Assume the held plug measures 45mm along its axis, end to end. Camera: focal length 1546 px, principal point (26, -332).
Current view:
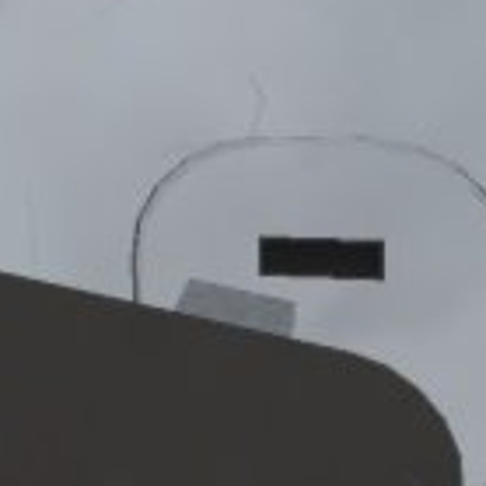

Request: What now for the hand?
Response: Swing the held plug's tail end 13 degrees right and 6 degrees to the far side, pivoting on its tip. Roll it 3 degrees counterclockwise, as seen from its tail end. Shift the held plug 5.1 mm right and 1.9 mm to the far side. Then guide it straight in.
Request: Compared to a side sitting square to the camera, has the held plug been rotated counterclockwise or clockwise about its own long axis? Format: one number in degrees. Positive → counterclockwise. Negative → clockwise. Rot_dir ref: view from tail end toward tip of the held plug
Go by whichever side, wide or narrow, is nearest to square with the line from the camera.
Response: 17
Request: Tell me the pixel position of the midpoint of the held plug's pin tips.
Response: (238, 396)
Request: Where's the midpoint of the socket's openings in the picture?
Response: (322, 345)
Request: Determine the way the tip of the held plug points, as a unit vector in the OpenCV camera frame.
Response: [0.36, -0.15, 0.92]
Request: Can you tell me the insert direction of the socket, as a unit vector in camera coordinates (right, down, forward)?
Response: [0.14, -0.25, 0.96]
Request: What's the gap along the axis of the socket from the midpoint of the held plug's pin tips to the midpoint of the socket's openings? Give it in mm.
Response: 7.2 mm
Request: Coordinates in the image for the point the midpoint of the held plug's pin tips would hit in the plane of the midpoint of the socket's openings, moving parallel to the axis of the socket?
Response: (239, 316)
